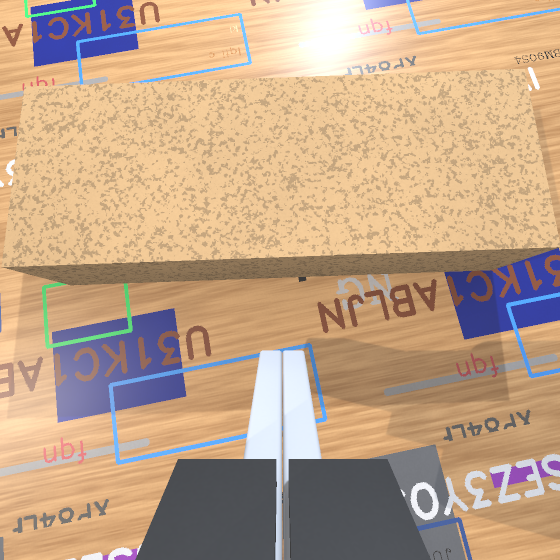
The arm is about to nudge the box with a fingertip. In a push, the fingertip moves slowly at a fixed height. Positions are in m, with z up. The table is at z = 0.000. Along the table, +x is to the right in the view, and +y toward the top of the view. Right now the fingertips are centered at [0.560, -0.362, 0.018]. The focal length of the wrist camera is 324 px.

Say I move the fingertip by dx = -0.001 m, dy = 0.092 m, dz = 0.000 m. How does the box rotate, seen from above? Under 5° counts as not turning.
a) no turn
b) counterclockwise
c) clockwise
a

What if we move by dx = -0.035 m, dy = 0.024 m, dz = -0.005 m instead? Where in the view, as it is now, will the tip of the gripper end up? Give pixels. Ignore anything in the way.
[197, 313]

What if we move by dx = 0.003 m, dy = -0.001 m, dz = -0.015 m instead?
[289, 375]

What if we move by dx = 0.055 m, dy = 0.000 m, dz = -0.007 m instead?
[418, 374]
